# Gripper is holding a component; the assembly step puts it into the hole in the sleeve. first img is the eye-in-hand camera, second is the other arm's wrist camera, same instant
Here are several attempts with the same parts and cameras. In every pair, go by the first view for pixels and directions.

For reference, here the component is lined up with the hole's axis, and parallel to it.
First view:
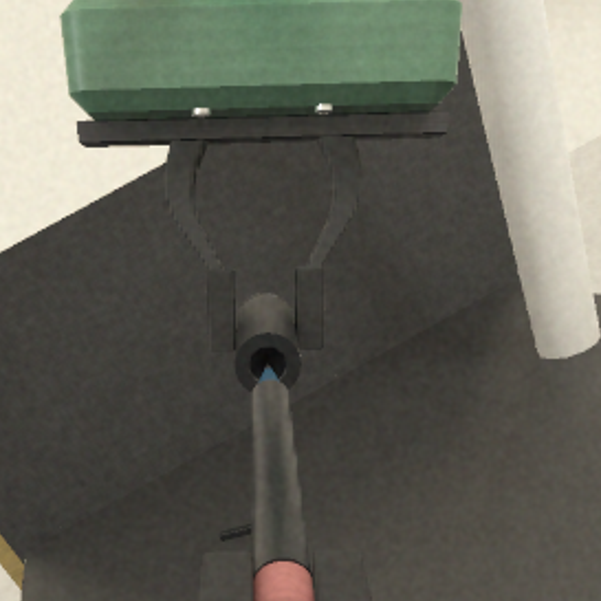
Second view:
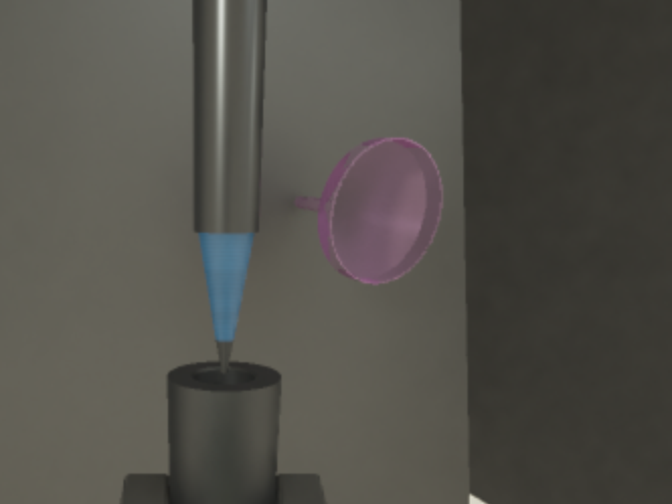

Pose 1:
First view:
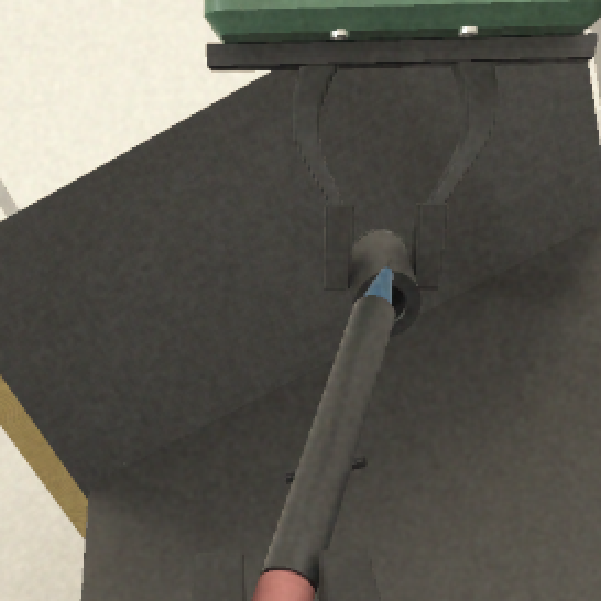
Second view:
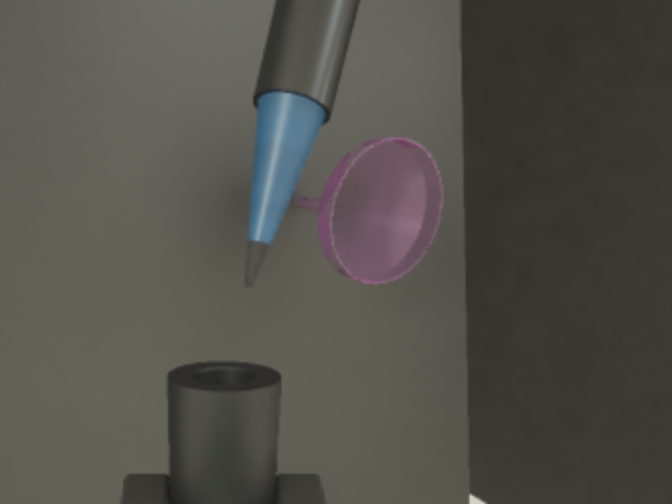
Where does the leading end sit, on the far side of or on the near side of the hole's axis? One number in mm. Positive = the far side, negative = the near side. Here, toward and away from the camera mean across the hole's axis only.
-19
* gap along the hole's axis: 18 mm

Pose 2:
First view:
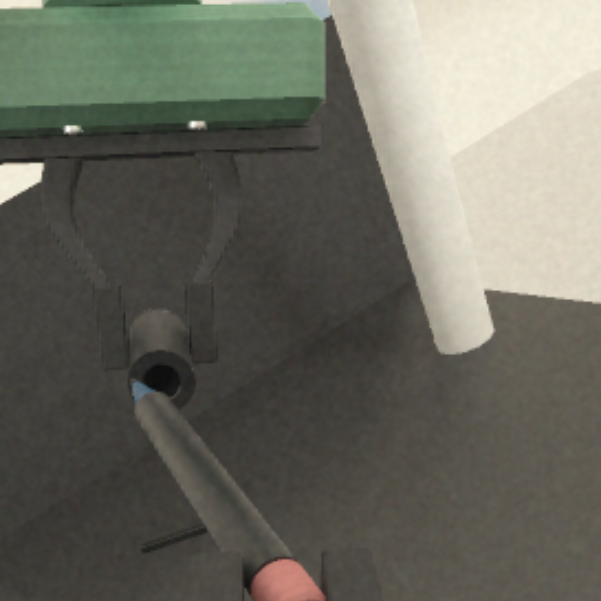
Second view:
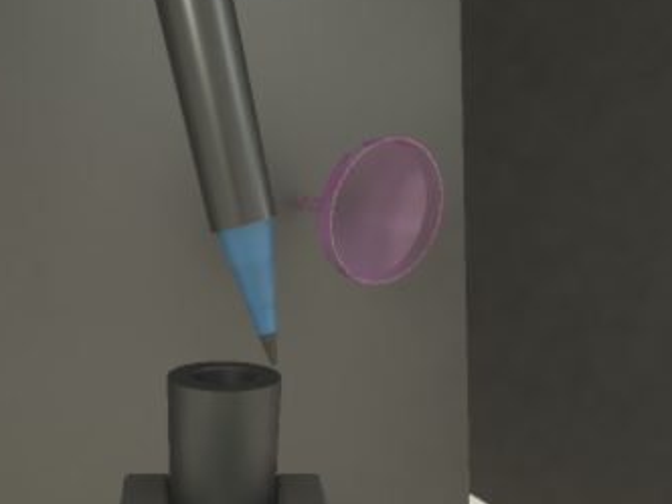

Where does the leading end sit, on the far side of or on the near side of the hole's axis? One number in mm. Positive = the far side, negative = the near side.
-2

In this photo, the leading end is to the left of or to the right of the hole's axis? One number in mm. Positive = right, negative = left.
-9
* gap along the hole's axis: 3 mm

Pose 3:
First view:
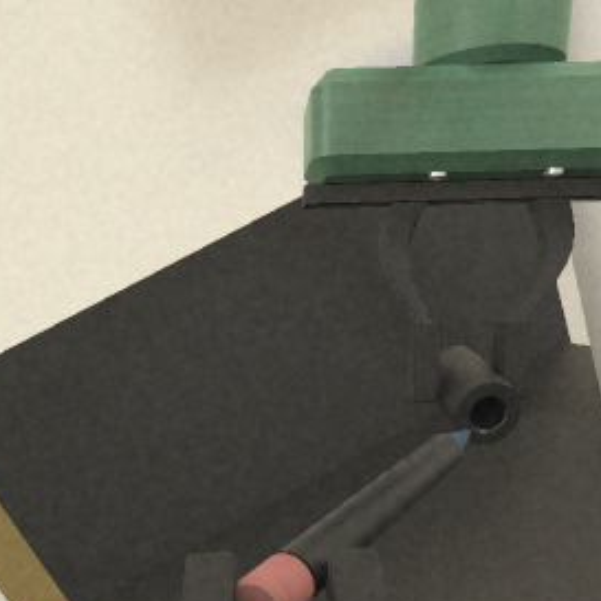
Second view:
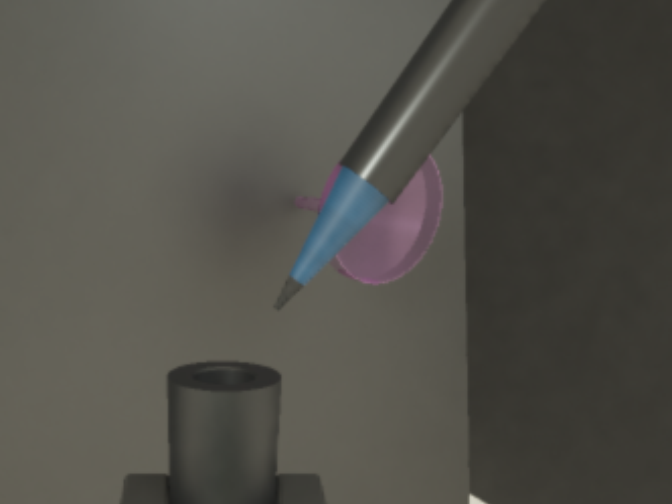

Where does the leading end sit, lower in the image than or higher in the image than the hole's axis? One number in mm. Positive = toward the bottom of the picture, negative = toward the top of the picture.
+1

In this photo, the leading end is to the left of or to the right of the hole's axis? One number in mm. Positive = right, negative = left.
-9
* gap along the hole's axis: 11 mm

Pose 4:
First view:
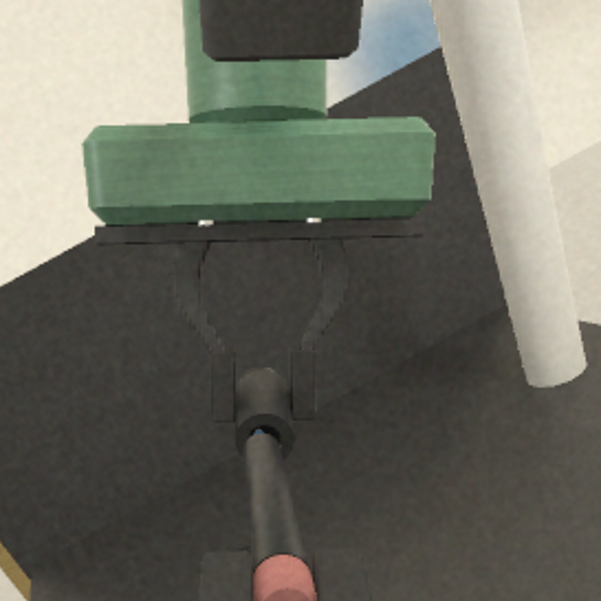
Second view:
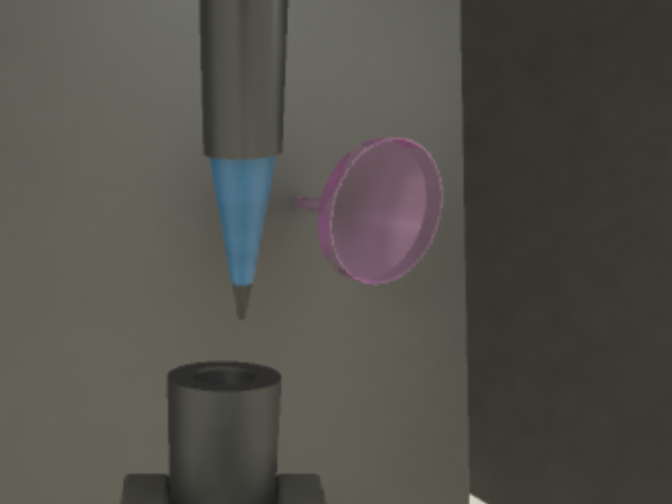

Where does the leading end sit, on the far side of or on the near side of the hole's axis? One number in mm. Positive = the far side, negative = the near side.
-10

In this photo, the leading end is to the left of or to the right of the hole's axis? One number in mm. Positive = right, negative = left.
-2
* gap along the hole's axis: 12 mm

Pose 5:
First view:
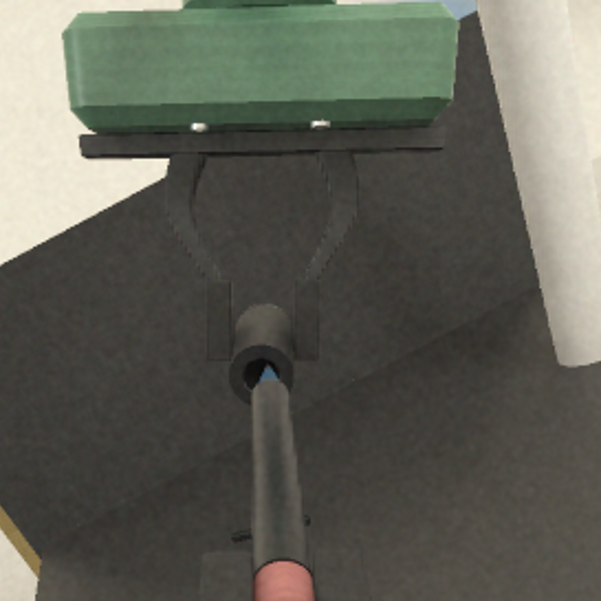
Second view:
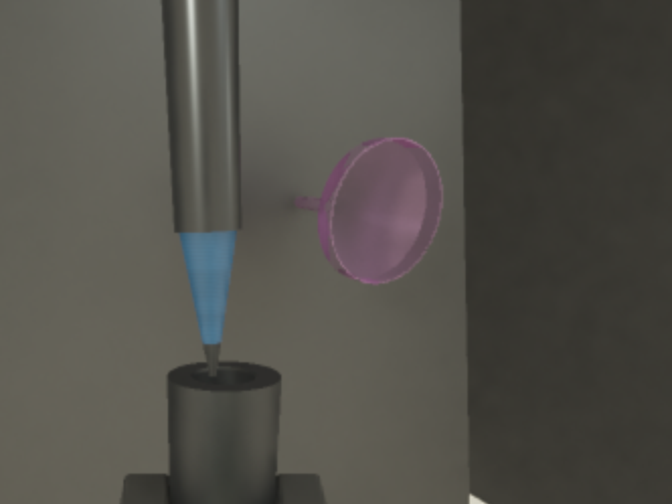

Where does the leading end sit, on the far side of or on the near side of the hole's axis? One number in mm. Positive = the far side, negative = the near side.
-4

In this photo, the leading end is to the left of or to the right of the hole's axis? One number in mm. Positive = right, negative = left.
+2
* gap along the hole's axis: 1 mm
